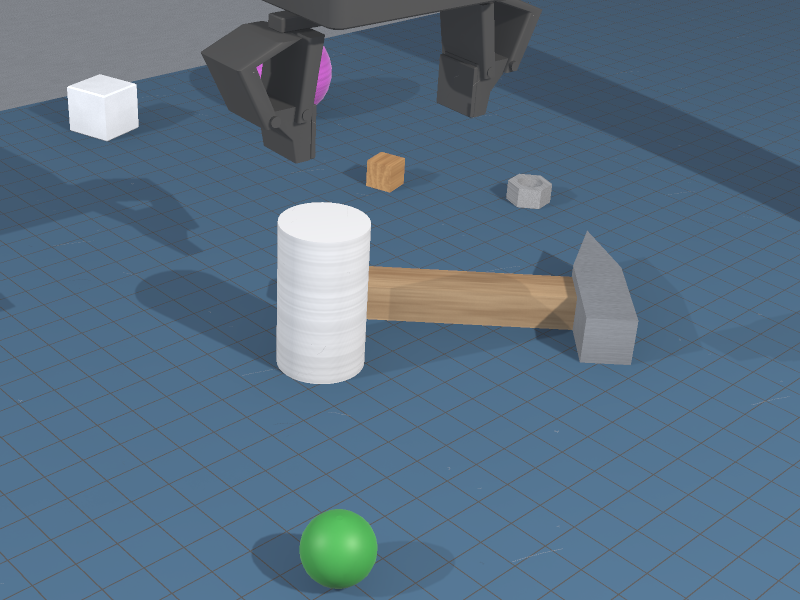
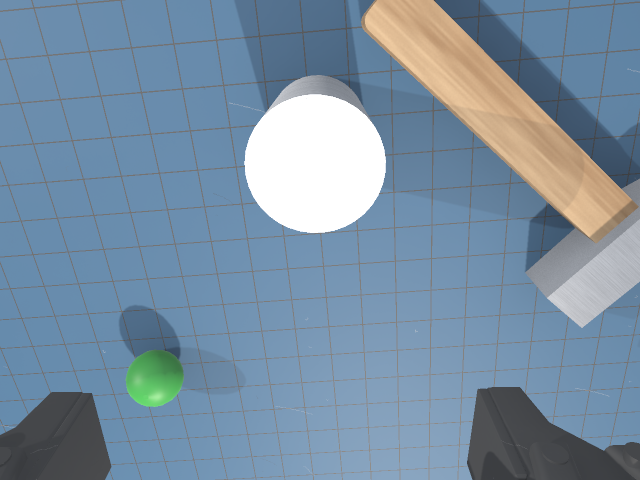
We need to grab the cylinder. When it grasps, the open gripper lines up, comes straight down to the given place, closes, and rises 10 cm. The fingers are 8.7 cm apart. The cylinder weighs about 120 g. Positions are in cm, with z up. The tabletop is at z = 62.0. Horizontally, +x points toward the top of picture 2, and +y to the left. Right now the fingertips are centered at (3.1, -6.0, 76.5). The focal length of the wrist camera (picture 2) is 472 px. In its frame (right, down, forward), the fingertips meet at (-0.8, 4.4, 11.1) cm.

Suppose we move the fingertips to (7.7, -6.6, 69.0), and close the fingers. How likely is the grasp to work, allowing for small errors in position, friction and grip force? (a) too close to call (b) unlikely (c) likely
c

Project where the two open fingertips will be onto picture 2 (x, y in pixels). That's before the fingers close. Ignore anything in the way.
(187, 162) and (440, 158)
